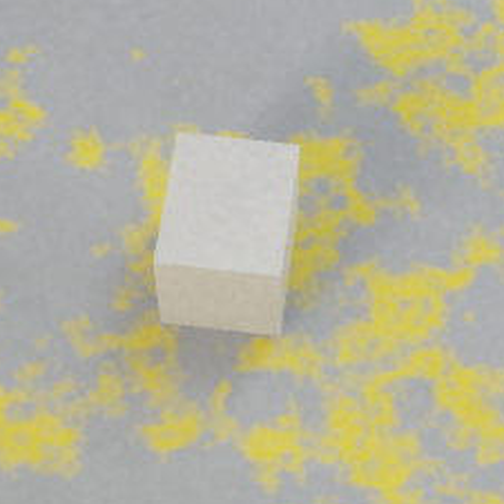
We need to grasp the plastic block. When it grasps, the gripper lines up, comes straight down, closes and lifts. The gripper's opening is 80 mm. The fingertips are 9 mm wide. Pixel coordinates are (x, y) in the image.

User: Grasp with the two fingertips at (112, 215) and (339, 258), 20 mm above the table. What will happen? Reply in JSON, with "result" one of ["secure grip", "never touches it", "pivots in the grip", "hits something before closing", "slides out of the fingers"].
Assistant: {"result": "secure grip"}
